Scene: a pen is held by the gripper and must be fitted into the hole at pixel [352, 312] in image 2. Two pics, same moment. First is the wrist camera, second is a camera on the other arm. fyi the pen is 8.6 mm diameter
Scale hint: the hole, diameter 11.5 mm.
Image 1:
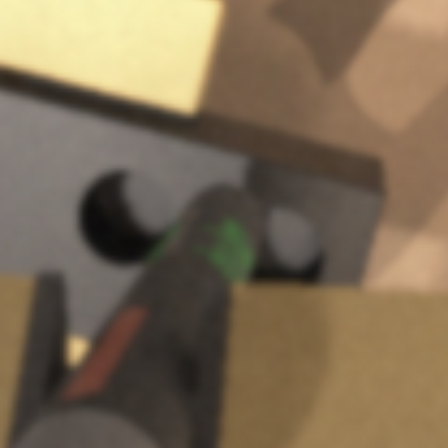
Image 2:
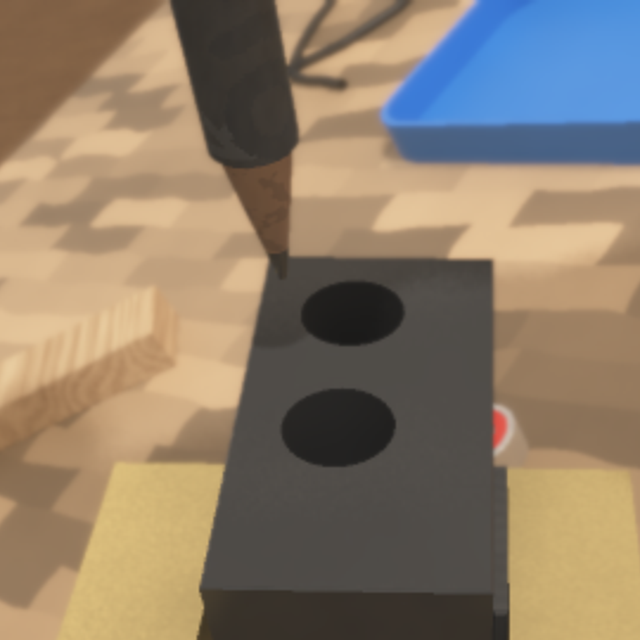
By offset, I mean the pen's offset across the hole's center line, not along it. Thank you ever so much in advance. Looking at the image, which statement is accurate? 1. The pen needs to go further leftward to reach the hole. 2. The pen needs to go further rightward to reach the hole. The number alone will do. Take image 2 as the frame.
2
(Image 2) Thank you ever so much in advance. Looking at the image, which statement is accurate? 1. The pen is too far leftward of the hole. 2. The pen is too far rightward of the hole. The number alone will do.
1
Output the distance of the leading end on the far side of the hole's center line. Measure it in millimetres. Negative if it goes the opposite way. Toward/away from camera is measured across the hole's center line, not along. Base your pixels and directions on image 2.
-5.4
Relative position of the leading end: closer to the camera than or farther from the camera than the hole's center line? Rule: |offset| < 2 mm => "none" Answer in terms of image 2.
Closer
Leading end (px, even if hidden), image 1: [231, 209]
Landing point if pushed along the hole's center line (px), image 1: [235, 195]
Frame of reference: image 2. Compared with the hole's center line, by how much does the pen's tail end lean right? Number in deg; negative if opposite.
-4
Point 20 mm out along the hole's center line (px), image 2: [338, 146]
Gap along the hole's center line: 9.4 mm
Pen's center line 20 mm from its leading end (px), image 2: [242, 89]
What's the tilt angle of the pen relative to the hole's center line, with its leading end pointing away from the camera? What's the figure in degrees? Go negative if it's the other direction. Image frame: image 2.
1
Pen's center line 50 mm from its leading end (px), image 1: [201, 268]
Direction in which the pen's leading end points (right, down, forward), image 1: [0.06, -0.26, 0.96]
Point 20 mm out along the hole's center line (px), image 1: [270, 294]
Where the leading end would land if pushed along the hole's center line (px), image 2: [293, 349]
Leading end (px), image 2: [283, 276]
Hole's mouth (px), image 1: [275, 258]
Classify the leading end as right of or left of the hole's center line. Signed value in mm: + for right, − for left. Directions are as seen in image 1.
-4.8
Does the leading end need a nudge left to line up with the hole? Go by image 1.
No
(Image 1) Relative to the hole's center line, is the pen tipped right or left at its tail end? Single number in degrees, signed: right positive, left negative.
0
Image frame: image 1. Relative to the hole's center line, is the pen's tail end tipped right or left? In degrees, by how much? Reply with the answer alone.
0 deg
